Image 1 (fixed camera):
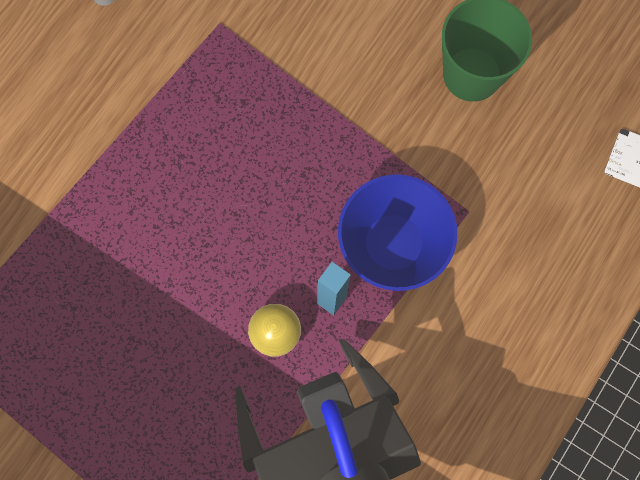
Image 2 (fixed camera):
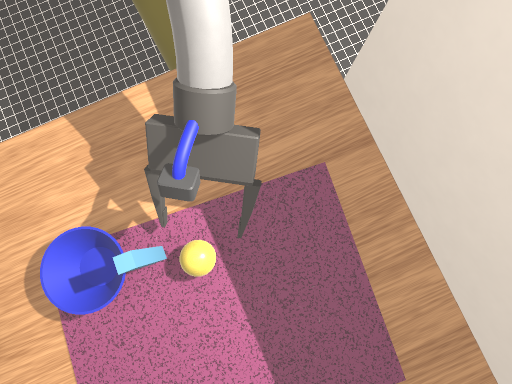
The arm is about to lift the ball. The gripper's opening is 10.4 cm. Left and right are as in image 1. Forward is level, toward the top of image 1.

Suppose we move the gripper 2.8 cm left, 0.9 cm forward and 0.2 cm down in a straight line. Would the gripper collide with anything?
No
